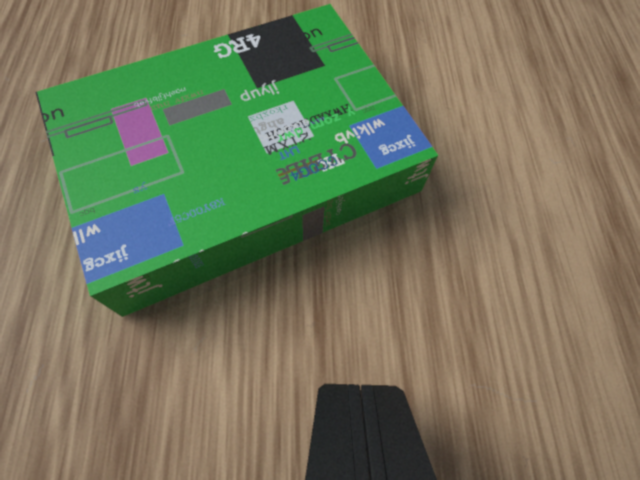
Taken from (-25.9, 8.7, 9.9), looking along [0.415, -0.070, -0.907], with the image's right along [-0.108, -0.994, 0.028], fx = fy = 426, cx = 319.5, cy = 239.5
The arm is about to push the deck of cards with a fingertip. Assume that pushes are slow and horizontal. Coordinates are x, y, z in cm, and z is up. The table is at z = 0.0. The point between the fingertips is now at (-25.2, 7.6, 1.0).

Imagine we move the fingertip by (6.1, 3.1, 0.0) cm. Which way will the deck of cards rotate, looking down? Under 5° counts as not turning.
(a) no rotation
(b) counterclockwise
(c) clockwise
c
